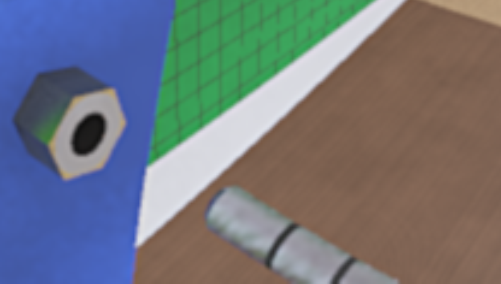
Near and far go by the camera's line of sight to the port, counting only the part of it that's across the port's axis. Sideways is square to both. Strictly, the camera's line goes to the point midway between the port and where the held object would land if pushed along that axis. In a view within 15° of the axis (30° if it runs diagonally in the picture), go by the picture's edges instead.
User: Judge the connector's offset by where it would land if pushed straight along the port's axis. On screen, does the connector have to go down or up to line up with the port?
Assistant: Down

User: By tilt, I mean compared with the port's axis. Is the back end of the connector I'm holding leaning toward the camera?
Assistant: No.

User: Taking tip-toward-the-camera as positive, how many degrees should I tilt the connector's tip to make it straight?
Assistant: -7.4 degrees

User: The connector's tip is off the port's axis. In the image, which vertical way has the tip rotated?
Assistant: Up

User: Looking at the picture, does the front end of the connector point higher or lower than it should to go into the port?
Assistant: higher
